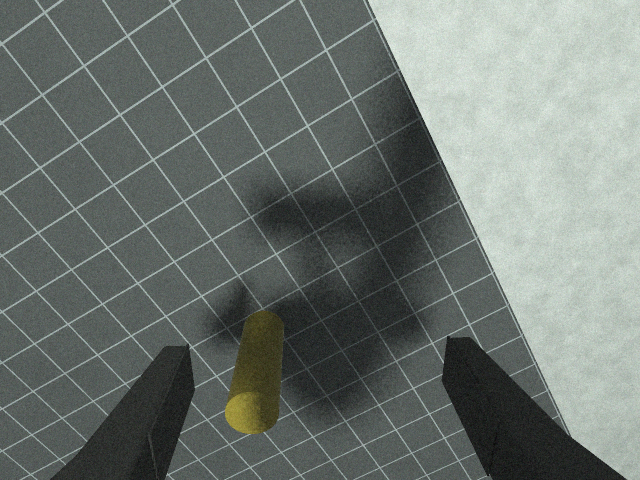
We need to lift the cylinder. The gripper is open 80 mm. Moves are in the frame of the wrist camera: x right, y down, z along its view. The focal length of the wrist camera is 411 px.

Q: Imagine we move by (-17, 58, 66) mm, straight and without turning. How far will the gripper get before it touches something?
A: All the way
